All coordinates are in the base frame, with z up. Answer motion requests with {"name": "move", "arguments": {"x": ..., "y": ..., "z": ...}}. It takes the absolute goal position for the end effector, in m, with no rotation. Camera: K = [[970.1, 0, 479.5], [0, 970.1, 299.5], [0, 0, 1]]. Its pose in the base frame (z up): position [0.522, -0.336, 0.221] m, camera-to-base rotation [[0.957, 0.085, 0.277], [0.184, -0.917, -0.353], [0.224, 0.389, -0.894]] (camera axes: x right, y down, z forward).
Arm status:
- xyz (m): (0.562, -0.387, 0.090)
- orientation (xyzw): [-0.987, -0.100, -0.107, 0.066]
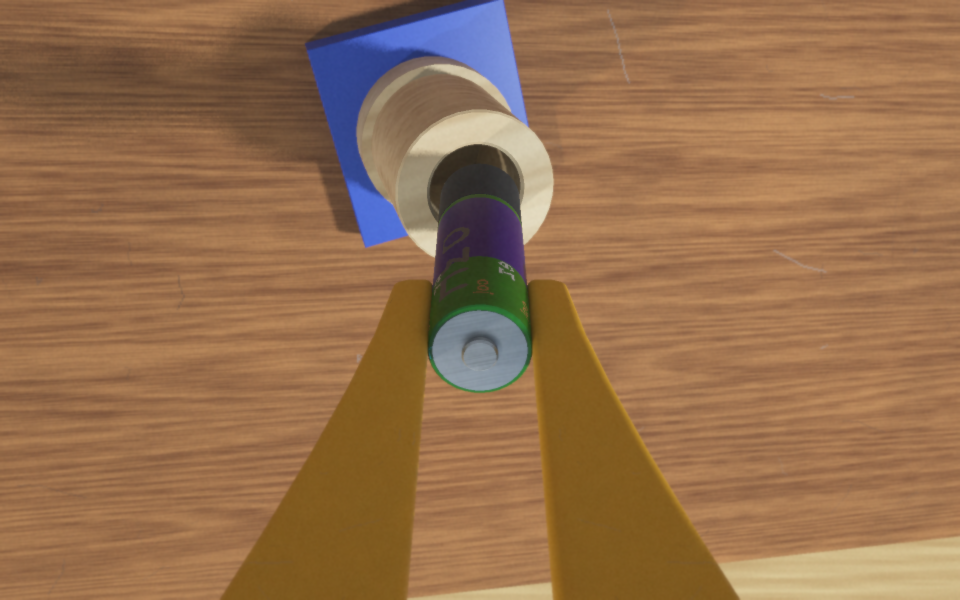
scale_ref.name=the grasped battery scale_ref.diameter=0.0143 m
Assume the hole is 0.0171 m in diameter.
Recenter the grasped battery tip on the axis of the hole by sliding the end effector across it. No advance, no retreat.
{"name": "move", "arguments": {"x": 0.562, "y": -0.386, "z": 0.090}}
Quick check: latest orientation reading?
[-0.987, -0.100, -0.107, 0.066]
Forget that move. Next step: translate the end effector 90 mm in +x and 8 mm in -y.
{"name": "move", "arguments": {"x": 0.652, "y": -0.395, "z": 0.090}}
